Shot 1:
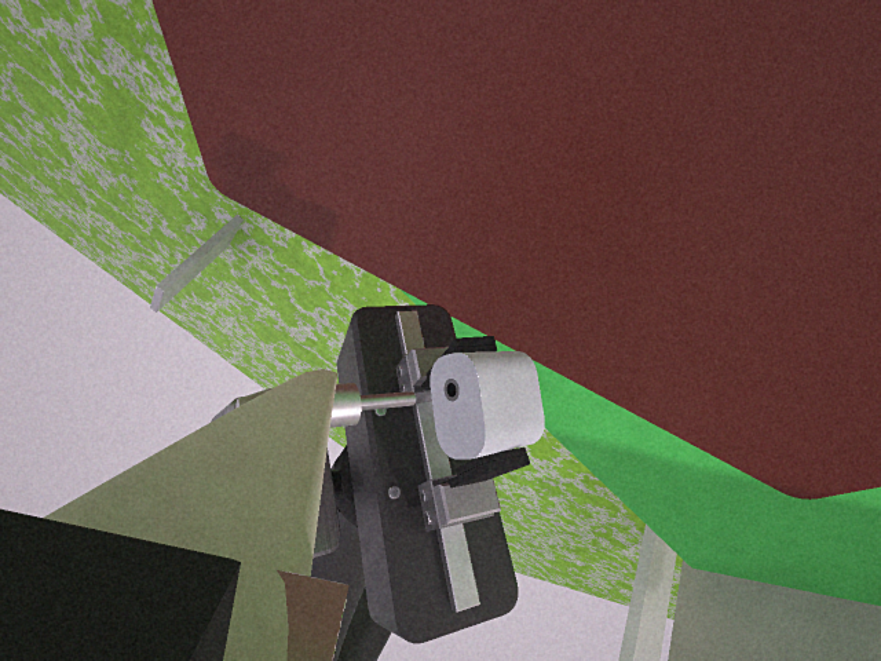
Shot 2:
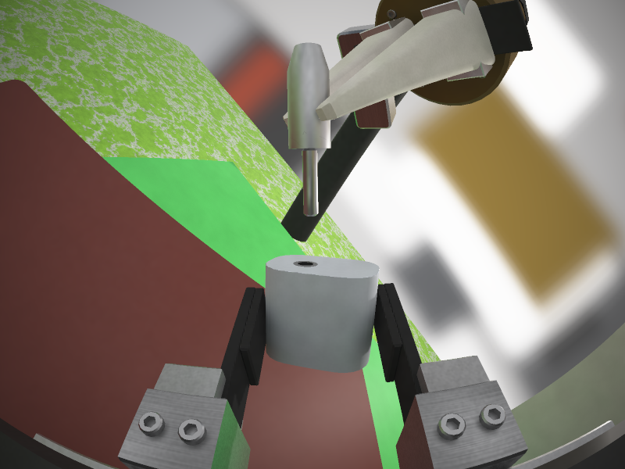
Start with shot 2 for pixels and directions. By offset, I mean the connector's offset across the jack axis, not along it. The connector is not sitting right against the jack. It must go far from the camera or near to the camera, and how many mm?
Far from the camera, by 1.2 mm.

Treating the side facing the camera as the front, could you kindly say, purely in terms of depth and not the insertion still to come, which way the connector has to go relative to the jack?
Toward the back

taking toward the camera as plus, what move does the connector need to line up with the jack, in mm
-1.2 mm

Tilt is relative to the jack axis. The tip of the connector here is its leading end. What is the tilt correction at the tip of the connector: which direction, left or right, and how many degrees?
Left, 4°

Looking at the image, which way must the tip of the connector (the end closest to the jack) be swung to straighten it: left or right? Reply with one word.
left

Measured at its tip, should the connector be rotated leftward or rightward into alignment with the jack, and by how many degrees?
Leftward, 4°

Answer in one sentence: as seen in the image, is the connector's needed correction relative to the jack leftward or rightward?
Its needed correction is leftward.

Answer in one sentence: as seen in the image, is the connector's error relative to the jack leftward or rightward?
Its error is rightward.

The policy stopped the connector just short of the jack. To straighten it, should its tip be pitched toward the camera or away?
Its tip should be pitched toward the camera.
